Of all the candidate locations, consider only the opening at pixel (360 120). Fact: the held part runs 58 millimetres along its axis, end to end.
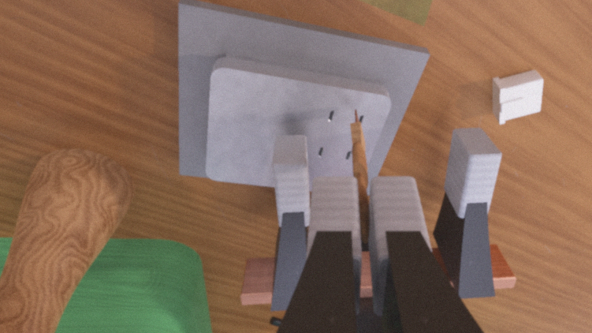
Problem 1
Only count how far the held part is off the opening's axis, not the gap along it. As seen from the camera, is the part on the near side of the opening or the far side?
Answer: near
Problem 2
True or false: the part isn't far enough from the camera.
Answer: True
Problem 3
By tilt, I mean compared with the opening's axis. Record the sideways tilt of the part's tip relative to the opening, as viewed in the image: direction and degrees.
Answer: Right, 4°
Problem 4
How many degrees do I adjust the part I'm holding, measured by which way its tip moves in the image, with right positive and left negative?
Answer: -4°
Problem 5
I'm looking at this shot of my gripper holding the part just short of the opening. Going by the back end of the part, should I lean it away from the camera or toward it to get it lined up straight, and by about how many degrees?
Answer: Away from the camera, 8°
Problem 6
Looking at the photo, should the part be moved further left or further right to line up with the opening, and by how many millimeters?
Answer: Further right, 0.9 mm
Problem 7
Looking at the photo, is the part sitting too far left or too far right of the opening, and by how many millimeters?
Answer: Too far left, 0.9 mm
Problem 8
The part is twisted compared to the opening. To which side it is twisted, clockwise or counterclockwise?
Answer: Counterclockwise
